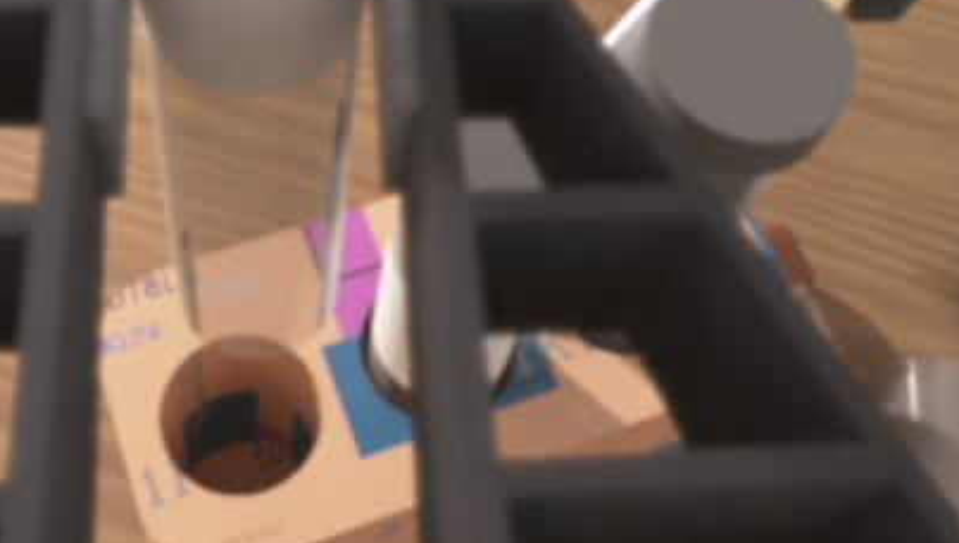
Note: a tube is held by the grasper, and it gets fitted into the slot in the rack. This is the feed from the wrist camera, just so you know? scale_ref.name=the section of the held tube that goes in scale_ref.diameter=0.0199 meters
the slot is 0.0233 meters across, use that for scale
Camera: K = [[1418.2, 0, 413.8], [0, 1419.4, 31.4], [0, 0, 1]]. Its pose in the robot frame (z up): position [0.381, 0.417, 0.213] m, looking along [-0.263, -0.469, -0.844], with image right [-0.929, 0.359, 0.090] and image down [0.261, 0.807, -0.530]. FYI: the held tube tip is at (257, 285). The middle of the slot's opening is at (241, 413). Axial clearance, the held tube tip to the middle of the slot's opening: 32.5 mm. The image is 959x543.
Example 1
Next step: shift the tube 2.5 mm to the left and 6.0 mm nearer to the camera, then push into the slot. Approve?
No. Tilt the tube's top 2° nearer to the camera, pivoting on its tip. Then make that move, and slide it straight in.
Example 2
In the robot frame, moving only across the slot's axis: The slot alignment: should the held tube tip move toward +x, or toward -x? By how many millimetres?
+x, 4.1 mm
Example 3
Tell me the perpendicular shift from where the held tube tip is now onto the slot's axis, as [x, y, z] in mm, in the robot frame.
[4.1, 5.1, 0.0]
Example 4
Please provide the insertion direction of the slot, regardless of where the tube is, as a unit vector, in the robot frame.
[0.00, 0.00, -1.00]
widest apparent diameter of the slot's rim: 167 px
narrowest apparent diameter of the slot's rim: 159 px
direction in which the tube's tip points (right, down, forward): [-0.09, 0.56, 0.82]
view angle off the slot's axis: 17°
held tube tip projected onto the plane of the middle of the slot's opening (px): (257, 371)
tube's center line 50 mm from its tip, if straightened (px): (255, 87)
